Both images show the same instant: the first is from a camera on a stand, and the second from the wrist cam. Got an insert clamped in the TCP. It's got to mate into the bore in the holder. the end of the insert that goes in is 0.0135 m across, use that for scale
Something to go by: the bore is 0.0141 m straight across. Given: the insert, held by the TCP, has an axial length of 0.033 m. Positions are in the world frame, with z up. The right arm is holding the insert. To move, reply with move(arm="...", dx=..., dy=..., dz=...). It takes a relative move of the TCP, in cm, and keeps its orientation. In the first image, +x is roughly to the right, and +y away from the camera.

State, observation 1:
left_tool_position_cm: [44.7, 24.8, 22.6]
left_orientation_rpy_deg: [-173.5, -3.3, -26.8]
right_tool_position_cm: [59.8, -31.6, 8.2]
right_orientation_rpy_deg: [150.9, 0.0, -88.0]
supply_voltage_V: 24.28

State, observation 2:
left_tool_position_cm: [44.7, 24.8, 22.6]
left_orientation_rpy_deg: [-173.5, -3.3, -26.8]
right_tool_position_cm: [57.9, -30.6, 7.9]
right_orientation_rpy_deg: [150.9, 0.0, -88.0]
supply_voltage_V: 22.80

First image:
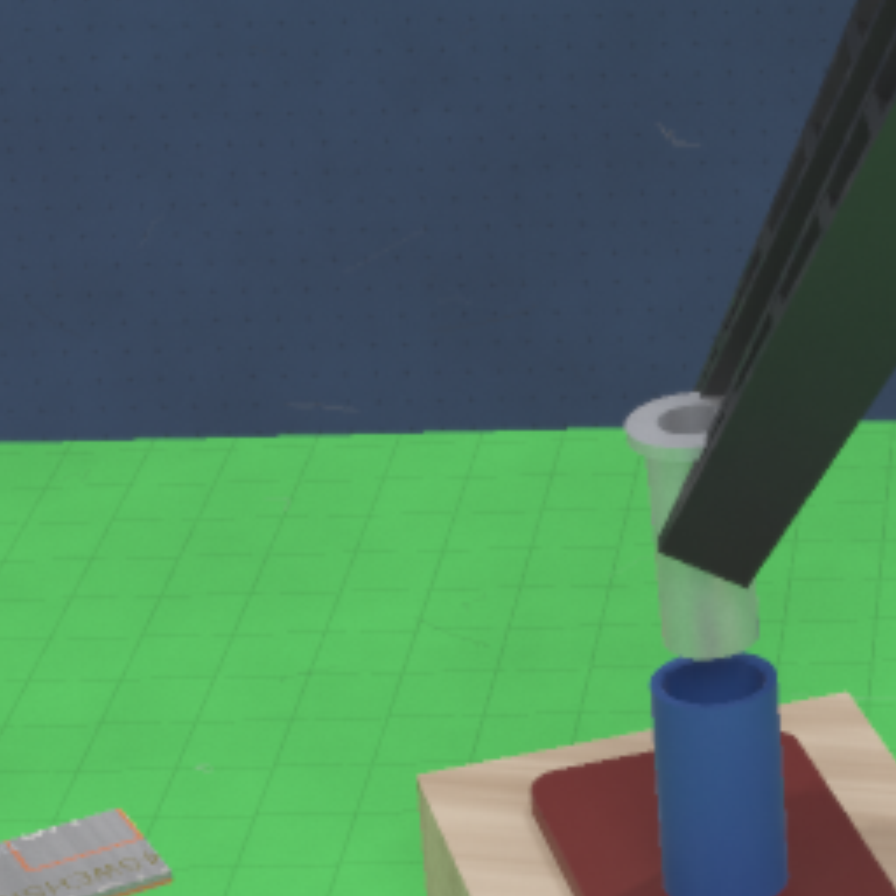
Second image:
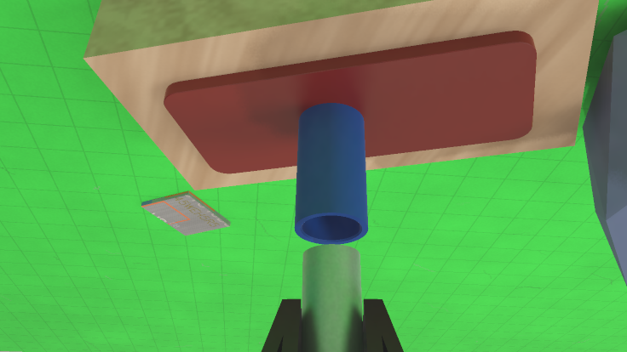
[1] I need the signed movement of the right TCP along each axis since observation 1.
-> [-1.9, 1.0, -0.3]
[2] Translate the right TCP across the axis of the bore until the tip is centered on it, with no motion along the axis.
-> move(arm="right", dx=0.0, dy=0.0, dz=0.0)
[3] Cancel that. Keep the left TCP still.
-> move(arm="left", dx=0.0, dy=0.0, dz=0.0)
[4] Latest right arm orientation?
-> [150.9, 0.0, -88.0]
